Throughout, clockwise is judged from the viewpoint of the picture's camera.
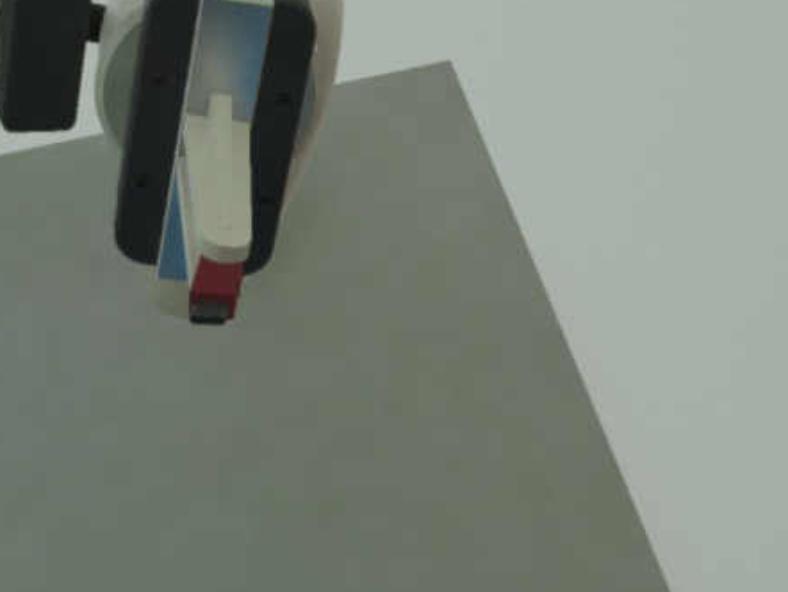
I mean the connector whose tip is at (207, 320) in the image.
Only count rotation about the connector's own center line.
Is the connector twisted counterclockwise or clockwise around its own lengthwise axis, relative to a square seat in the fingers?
Counterclockwise
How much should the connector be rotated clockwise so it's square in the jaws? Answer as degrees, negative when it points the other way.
+11
